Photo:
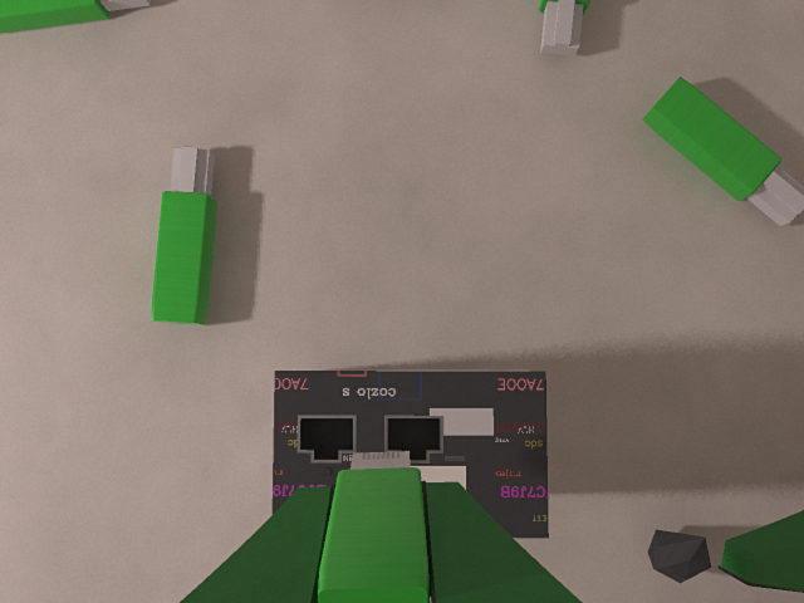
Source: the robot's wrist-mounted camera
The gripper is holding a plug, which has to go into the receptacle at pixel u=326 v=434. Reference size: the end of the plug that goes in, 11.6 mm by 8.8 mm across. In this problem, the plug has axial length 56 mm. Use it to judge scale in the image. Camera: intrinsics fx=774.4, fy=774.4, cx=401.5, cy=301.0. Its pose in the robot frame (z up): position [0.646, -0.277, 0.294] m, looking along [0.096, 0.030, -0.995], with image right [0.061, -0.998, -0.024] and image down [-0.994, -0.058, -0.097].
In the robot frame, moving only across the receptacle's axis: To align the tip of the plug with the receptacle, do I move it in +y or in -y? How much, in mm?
14.2 mm +y
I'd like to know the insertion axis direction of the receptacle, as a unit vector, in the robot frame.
[0.00, 0.00, -1.00]
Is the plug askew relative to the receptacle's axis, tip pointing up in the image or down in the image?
Up
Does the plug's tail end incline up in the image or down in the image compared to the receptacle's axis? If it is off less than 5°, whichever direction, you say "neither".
Down
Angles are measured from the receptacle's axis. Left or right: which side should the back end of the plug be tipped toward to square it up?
Left
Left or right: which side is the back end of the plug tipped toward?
Right
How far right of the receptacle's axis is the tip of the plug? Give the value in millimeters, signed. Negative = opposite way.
+13.9
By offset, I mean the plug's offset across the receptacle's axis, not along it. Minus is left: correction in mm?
-13.9 mm
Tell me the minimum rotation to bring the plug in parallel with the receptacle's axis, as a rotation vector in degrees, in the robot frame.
[-3, 15, 0]
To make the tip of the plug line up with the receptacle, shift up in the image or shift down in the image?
Up
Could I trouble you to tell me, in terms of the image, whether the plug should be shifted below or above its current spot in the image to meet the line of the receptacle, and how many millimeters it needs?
Above, 5.2 mm
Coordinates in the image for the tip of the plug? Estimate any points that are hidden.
(381, 466)
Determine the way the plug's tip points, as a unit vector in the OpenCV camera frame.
[-0.01, -0.17, 0.99]
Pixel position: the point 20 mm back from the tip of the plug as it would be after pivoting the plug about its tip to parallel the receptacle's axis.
(376, 479)
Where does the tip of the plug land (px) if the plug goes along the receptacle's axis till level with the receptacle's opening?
(386, 456)
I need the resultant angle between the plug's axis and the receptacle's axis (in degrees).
15
